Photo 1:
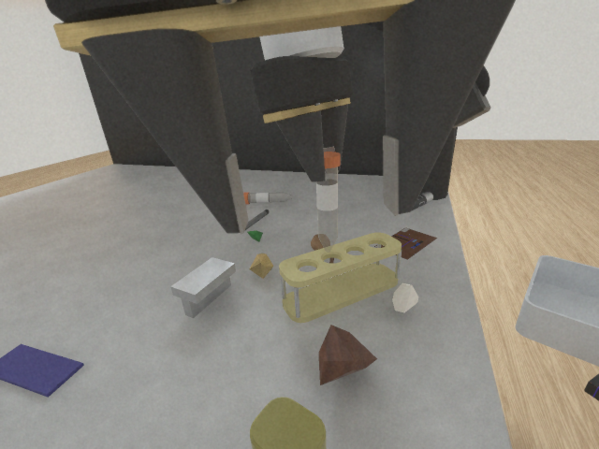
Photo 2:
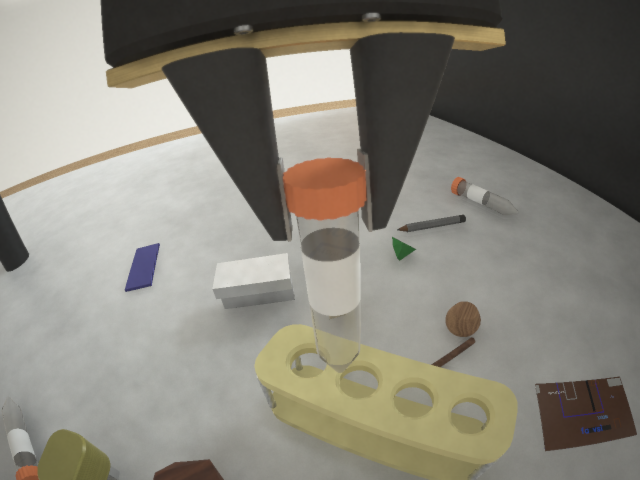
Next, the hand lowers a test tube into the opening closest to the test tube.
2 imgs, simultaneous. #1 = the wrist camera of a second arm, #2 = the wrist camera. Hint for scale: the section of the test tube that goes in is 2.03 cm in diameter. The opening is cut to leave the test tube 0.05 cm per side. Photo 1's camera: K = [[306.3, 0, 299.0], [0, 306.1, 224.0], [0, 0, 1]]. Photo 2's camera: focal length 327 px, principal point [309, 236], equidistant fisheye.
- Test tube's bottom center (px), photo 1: [328, 251]
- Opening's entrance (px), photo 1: [332, 257]
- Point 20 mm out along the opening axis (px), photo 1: [332, 241]
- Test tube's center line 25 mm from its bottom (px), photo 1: [327, 230]
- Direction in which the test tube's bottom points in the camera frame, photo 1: [0.05, 0.90, 0.43]
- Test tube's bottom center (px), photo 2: [340, 368]
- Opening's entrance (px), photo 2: [359, 379]
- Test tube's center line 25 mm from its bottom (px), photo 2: [337, 338]
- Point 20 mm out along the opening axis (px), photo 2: [359, 358]
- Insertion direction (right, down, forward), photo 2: [0.10, 0.83, 0.54]
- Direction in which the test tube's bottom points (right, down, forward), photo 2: [0.11, 0.83, 0.54]
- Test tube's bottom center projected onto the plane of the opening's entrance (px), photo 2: [340, 381]
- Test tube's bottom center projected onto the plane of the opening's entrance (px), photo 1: [328, 261]
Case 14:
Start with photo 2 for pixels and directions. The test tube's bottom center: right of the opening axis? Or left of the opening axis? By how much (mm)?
9.5 mm left
